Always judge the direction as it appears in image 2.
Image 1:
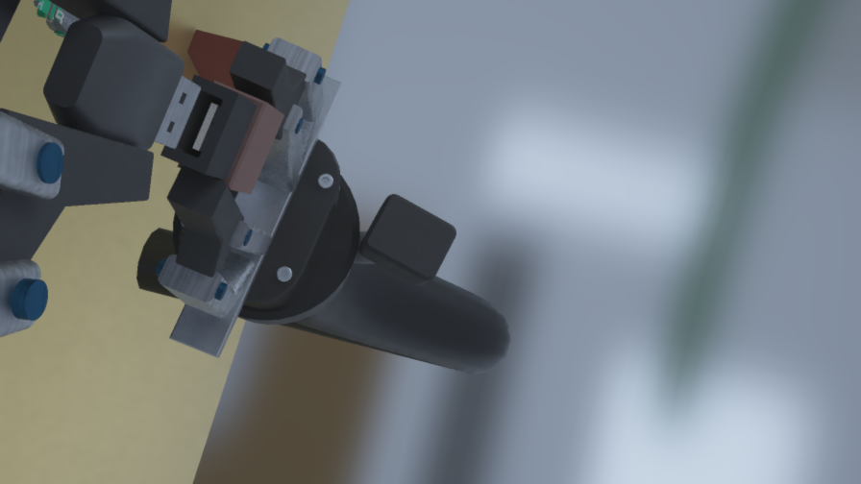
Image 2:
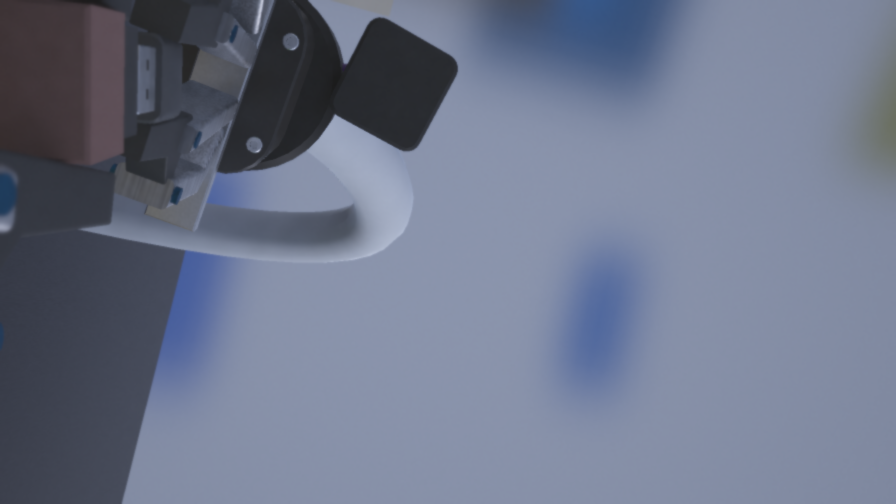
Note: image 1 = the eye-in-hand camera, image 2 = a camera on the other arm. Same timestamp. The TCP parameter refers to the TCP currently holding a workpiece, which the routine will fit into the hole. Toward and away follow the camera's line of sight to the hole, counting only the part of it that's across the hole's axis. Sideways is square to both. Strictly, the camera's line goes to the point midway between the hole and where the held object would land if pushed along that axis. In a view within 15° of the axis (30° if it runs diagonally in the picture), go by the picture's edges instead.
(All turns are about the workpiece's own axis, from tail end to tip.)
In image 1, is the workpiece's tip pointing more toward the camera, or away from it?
away
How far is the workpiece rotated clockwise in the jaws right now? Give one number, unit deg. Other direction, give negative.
-16
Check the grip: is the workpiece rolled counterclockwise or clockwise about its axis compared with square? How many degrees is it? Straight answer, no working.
16 deg counterclockwise
